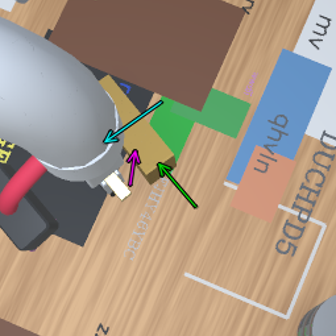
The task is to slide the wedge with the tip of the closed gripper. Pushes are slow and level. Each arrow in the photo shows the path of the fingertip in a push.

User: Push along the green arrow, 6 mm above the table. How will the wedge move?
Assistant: It slides along with almost no turn.
